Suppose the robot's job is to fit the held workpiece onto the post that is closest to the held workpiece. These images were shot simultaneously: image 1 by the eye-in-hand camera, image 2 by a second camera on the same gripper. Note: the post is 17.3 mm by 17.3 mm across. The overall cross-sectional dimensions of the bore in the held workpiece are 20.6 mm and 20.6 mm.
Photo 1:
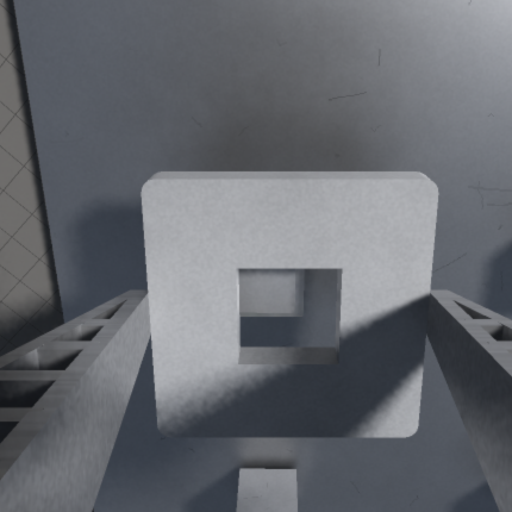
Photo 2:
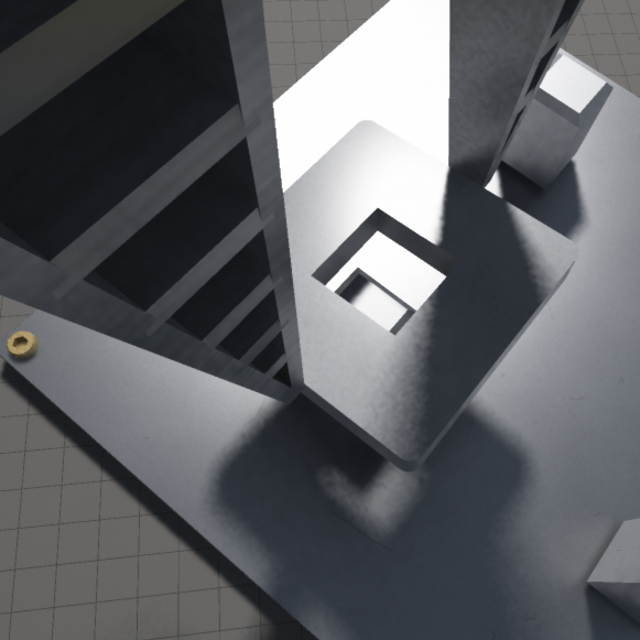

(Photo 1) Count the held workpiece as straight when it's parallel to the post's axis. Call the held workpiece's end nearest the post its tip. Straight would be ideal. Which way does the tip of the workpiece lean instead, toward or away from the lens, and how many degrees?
Away from the lens, 6°
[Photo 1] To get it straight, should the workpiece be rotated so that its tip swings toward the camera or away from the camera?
Toward the camera
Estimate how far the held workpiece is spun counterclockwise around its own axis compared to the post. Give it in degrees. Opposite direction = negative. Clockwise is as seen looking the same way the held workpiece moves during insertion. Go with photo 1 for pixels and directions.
0
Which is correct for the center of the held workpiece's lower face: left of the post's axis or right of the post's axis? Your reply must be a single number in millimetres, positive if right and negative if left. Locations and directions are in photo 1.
5.0
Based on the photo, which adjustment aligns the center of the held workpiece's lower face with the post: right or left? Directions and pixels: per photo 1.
left
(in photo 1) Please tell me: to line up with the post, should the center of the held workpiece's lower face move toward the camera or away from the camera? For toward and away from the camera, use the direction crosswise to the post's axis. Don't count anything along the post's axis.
toward
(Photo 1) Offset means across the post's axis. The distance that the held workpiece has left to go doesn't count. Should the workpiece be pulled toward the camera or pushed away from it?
pulled
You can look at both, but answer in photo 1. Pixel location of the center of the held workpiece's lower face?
x=287, y=302
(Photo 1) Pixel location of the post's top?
x=264, y=285
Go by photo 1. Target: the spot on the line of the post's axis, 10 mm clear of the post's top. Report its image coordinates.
x=263, y=306
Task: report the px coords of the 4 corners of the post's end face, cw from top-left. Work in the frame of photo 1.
x=233, y=257, x=295, y=257, x=294, y=312, x=234, y=312
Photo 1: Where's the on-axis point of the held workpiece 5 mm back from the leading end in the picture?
x=288, y=311
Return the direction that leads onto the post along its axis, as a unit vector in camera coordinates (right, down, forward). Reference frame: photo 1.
[0.01, -0.43, 0.90]
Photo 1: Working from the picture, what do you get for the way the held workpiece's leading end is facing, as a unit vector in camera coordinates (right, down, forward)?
[0.00, -0.34, 0.94]
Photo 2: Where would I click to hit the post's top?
x=363, y=313
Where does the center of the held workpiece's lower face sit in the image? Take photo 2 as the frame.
x=385, y=289
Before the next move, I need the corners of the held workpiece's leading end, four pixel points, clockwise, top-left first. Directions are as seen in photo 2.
x=193, y=309, x=365, y=143, x=572, y=271, x=410, y=478
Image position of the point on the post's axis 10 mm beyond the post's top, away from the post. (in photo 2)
x=365, y=292
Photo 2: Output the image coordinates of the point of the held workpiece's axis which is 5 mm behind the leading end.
x=385, y=277
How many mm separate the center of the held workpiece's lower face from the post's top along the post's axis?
5.3 mm
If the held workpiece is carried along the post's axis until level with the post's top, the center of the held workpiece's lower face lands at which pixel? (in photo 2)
x=383, y=300
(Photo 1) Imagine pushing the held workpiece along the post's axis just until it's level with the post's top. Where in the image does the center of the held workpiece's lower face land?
x=287, y=291
